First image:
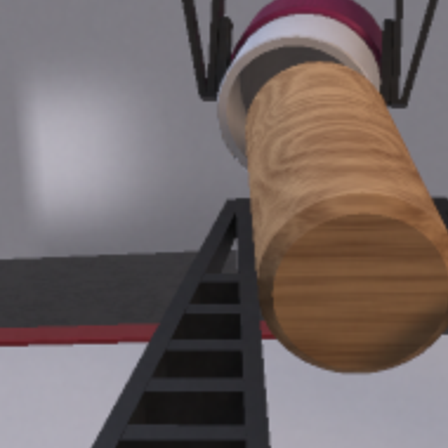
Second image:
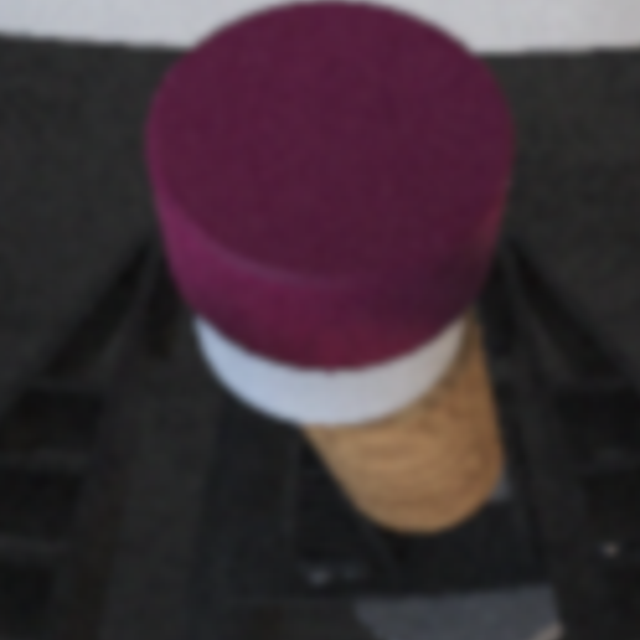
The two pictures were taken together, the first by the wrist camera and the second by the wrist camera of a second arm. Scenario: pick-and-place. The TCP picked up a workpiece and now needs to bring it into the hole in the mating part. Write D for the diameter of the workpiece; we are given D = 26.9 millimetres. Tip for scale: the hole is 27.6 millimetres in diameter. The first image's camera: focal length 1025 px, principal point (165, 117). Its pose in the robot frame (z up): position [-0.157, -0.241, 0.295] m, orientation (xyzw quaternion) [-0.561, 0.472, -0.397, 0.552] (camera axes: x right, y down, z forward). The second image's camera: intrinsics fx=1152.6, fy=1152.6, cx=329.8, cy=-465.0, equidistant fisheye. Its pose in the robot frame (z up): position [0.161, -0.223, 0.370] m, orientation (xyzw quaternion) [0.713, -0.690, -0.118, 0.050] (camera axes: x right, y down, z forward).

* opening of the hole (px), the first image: (295, 114)
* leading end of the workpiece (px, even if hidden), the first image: (316, 127)
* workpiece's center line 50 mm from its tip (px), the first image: (347, 244)
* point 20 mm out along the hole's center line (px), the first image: (284, 147)
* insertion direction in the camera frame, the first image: [0.22, -0.30, 0.93]
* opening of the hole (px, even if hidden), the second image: (330, 309)
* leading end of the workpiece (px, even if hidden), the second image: (366, 330)
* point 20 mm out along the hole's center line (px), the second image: (330, 369)
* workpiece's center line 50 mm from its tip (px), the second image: (412, 439)
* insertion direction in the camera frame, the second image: [0.00, -0.90, -0.43]
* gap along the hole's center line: 7 mm
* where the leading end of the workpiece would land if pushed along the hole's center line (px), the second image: (368, 307)
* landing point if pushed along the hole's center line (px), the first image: (319, 116)
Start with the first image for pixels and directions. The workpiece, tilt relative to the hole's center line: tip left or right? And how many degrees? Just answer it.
left, 9.9°
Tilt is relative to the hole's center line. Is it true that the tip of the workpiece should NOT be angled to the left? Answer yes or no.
yes
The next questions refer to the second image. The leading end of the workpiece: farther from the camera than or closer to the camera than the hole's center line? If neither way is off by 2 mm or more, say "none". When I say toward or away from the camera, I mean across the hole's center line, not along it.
none
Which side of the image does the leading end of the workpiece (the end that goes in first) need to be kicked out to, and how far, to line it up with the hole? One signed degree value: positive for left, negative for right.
-9.7°
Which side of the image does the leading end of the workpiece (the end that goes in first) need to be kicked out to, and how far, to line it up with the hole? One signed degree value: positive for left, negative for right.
-9.7°
